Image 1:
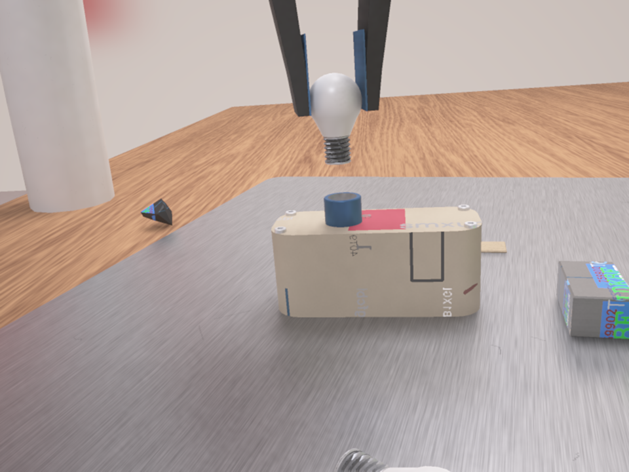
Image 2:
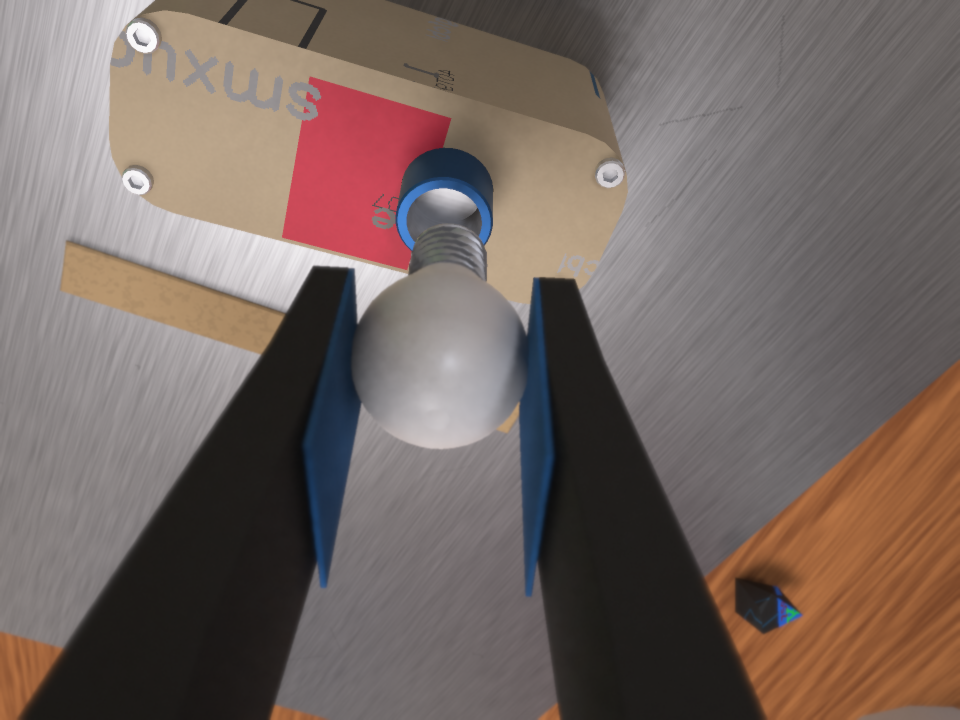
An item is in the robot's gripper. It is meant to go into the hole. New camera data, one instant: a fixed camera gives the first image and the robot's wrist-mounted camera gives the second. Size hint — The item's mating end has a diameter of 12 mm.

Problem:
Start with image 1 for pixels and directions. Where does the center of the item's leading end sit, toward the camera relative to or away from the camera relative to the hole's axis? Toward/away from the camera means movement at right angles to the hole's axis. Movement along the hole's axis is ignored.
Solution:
Toward

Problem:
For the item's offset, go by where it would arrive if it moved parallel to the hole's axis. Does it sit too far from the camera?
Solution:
No.

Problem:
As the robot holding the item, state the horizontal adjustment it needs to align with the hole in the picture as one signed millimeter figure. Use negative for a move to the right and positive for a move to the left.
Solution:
-1 mm

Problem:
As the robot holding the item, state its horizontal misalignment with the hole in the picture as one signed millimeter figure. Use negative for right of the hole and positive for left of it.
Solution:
+1 mm

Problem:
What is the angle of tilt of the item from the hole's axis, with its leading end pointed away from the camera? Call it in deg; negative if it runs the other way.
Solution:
0
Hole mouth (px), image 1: (342, 196)
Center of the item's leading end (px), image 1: (338, 162)
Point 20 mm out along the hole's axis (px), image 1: (339, 152)
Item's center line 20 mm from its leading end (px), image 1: (335, 116)
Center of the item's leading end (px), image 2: (449, 254)
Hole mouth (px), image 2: (444, 222)
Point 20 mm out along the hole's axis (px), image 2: (438, 286)
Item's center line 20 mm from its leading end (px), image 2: (443, 331)
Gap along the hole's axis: 16 mm
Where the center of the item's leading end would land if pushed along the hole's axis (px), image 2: (453, 204)
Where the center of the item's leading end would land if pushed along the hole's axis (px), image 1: (340, 198)

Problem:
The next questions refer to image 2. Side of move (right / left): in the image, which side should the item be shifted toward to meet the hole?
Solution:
Left

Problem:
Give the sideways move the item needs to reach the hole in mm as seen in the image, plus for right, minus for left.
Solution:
-1 mm

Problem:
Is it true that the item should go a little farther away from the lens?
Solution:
Yes
